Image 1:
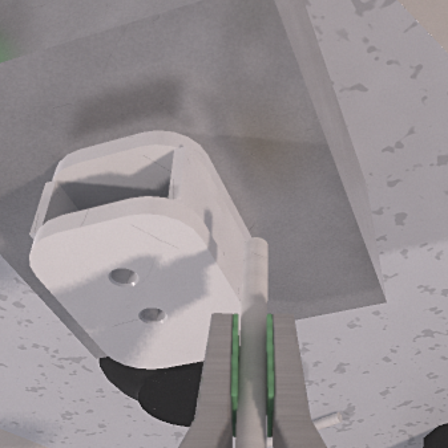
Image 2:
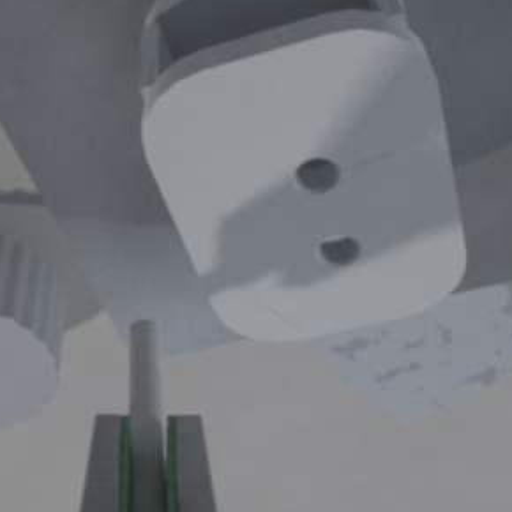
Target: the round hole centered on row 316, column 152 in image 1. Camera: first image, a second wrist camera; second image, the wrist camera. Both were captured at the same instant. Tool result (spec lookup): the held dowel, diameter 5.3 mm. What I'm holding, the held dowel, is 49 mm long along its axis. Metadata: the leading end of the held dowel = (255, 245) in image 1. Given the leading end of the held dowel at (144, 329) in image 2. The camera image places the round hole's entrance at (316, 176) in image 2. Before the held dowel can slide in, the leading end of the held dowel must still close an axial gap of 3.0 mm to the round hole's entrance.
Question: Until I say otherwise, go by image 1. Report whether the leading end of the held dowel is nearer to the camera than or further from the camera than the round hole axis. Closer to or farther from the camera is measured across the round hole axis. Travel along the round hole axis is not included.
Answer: Nearer
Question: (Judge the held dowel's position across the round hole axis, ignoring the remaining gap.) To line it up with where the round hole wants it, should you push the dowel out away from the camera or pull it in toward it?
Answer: Push out
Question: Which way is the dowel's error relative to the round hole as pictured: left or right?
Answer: Right
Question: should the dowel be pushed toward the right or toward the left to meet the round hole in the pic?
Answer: toward the left
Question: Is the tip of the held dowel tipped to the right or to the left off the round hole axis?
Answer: Right
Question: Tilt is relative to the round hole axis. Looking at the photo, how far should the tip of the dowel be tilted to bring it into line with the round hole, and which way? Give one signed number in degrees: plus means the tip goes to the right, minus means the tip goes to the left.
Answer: -1.5°
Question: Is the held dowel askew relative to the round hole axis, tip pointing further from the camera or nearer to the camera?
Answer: Further
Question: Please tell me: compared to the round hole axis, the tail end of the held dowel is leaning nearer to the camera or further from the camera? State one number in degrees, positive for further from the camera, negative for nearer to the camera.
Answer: -2.4
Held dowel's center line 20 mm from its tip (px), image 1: (254, 320)
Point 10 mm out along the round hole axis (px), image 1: (148, 351)
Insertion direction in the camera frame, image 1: [0.01, -0.66, 0.75]
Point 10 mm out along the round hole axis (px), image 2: (326, 221)
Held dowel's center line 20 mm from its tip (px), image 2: (146, 431)
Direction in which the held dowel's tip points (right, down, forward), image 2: [-0.02, -0.68, 0.73]
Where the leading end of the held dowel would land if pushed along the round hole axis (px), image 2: (144, 315)
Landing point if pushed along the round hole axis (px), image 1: (255, 235)
